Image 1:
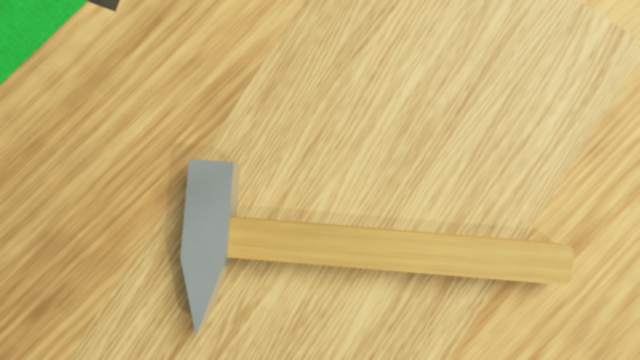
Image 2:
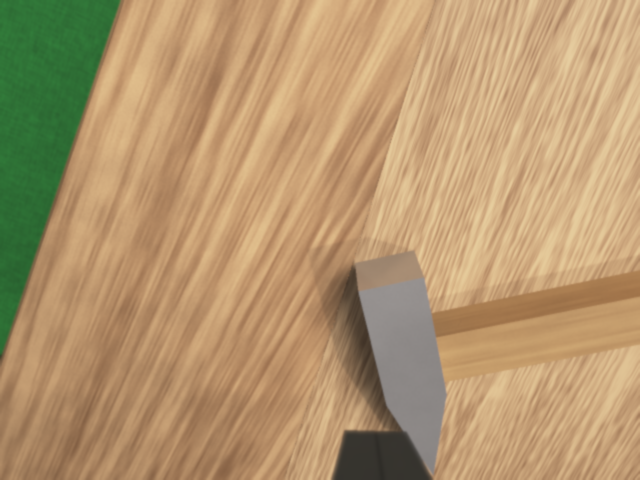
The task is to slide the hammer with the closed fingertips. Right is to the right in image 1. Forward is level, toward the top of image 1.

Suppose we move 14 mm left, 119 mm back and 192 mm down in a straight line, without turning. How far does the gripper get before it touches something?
About 183 mm
